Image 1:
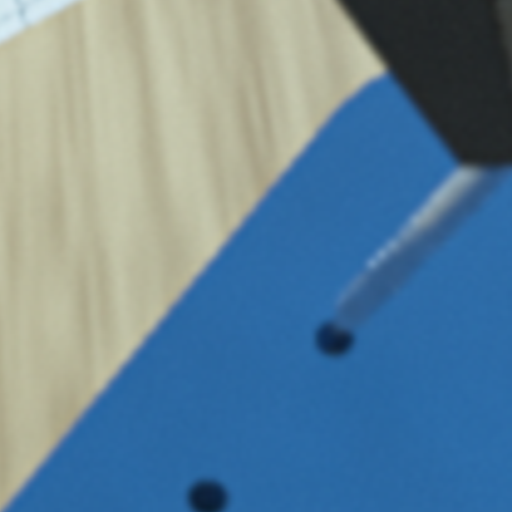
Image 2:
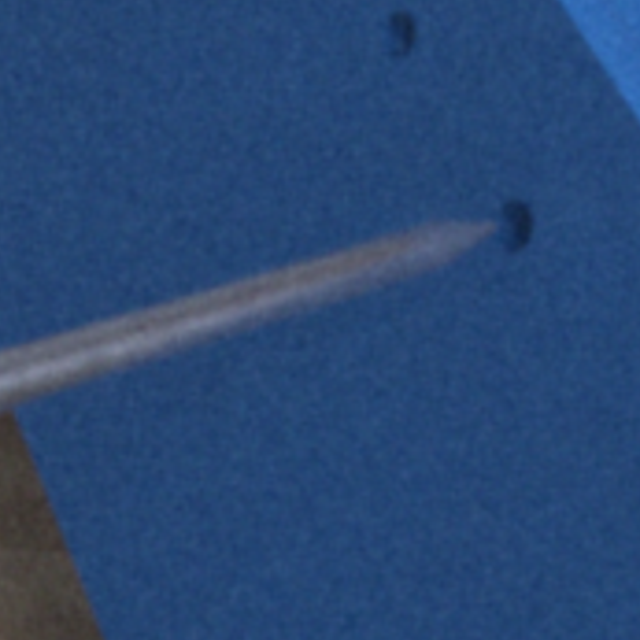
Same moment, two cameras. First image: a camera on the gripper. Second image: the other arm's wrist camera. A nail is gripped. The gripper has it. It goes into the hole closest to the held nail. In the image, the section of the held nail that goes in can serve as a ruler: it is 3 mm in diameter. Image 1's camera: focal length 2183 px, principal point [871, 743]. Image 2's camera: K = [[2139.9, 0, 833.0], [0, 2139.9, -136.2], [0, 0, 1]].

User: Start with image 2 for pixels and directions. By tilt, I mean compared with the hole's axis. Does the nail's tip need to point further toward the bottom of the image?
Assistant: Yes
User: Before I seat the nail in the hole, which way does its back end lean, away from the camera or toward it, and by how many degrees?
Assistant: Away from the camera, by 6 degrees.
